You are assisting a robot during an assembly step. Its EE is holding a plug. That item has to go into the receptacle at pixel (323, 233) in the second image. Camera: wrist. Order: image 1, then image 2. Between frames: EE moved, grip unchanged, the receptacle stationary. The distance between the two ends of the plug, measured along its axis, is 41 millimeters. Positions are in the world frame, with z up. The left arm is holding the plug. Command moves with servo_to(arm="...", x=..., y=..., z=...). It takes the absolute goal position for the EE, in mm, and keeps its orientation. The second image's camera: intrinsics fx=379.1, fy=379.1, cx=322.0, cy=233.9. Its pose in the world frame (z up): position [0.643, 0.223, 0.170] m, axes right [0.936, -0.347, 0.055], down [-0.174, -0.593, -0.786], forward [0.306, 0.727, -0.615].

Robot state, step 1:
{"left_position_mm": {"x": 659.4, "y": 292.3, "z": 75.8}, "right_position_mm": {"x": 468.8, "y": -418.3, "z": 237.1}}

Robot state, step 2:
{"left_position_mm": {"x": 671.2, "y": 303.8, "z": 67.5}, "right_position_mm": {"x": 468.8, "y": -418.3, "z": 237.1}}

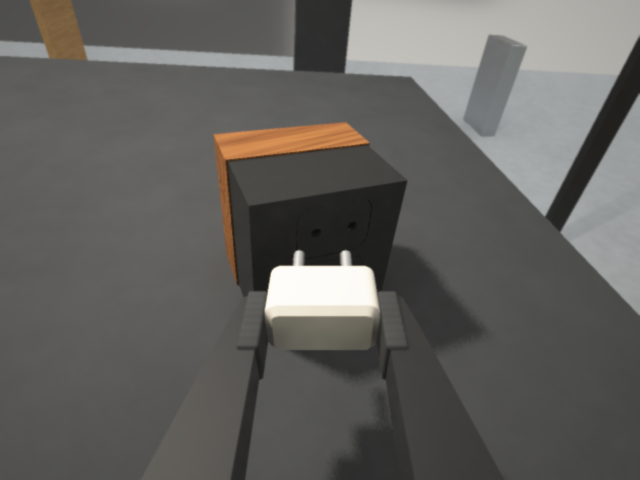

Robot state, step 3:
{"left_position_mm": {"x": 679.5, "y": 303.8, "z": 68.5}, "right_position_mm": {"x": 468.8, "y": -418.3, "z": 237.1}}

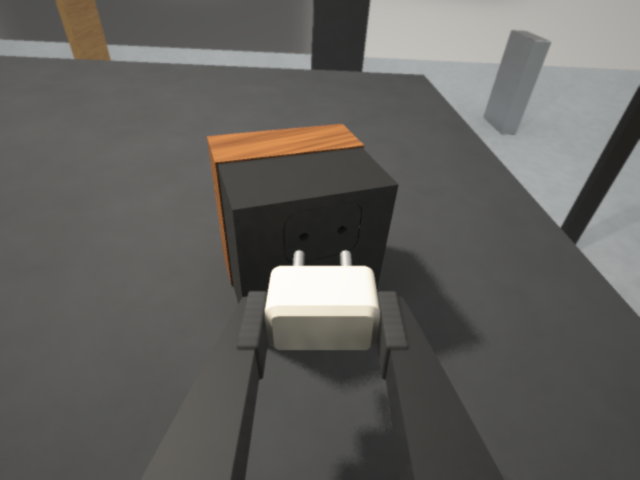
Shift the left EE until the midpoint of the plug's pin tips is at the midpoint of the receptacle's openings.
servo_to(arm="left", x=687.4, y=323.1, z=62.8)

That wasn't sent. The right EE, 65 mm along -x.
servo_to(arm="right", x=403.8, y=-418.3, z=237.1)
